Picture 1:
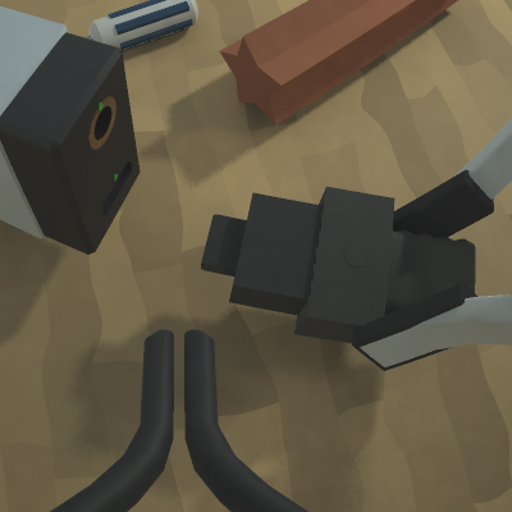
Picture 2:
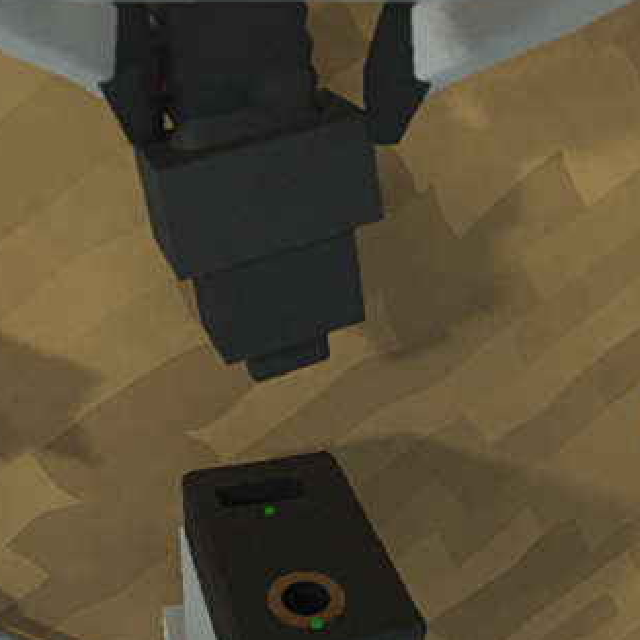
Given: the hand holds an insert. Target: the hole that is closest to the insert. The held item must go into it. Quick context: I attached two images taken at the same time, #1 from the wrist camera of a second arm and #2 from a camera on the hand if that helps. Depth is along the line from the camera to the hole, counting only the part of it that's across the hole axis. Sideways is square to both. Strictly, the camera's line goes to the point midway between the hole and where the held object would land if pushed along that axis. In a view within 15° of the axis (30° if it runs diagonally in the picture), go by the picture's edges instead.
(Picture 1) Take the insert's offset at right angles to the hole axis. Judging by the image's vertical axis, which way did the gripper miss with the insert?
Down

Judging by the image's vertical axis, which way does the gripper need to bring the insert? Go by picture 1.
Up

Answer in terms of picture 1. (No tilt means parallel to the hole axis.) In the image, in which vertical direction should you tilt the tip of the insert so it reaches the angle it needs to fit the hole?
Up

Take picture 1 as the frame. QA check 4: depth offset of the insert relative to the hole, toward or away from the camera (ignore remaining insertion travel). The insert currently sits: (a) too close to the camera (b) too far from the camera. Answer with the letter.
a

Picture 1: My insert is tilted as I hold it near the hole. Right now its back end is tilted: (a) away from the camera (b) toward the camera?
a

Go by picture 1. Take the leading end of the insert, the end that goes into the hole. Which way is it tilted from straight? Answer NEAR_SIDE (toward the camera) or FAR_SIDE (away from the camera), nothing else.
NEAR_SIDE
